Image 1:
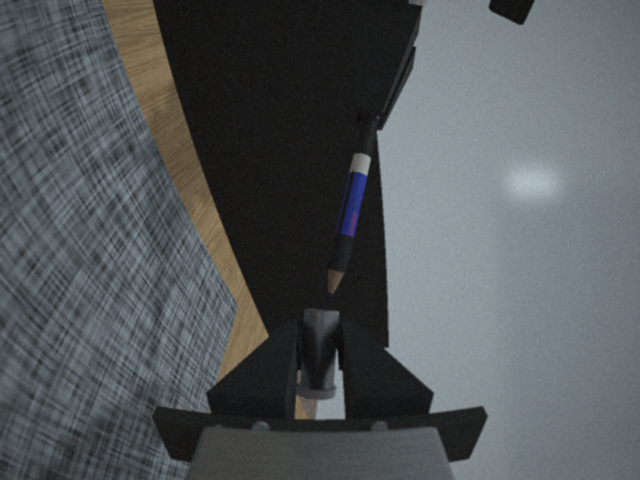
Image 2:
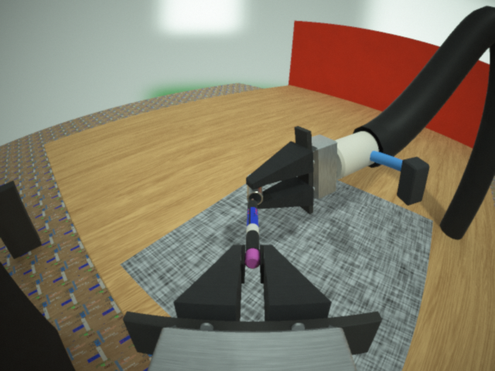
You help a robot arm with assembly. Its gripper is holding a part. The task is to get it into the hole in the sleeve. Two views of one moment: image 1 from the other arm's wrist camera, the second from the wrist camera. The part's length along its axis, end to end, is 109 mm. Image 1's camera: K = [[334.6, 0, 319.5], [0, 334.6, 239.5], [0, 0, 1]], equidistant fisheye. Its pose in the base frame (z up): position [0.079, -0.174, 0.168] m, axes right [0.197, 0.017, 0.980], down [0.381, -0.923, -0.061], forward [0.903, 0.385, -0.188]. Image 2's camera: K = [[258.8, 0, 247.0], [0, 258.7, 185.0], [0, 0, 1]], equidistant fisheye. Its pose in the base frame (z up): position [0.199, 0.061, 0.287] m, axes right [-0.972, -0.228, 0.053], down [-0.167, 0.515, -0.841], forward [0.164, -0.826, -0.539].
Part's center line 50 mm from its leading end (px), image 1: (352, 201)
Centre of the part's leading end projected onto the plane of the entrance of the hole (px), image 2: (252, 196)
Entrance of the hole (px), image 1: (321, 310)
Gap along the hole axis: 5 mm
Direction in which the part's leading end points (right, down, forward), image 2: [0.02, -0.30, 0.95]
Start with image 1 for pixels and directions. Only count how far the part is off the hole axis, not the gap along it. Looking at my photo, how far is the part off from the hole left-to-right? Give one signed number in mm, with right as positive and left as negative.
+3 mm
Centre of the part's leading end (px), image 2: (252, 198)
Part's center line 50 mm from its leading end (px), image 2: (252, 220)
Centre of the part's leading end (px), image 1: (328, 300)
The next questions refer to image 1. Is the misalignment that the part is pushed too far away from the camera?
Yes
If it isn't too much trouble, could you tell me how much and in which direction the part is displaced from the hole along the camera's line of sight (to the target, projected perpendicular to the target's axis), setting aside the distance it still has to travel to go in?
2 mm away from the camera
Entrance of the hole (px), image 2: (255, 198)
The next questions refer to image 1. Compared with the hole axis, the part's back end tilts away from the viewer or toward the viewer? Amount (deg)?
Toward, 1°
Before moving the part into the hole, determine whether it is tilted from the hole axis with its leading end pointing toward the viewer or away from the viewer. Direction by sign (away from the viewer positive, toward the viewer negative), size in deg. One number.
1
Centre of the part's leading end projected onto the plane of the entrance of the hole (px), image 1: (328, 310)
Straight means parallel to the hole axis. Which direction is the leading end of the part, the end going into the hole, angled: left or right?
left
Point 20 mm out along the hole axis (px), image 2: (255, 209)
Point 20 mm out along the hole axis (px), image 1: (324, 268)
